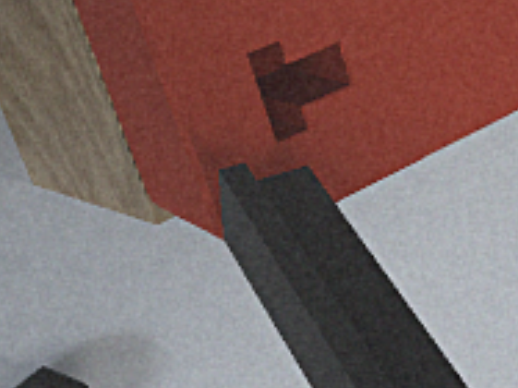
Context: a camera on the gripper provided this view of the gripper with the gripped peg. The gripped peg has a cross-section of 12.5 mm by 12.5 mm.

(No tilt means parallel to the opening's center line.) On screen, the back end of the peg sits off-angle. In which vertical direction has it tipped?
Down
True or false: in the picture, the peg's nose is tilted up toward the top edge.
True
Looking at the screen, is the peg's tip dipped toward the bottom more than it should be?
No
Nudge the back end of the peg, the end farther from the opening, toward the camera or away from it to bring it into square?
Toward the camera
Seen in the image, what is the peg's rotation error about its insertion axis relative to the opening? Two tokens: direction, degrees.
clockwise 6
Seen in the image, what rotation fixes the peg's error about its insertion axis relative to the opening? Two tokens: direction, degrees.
anticlockwise 6
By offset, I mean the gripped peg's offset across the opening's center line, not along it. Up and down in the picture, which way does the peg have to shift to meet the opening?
Up
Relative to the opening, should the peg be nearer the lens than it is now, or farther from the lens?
Farther
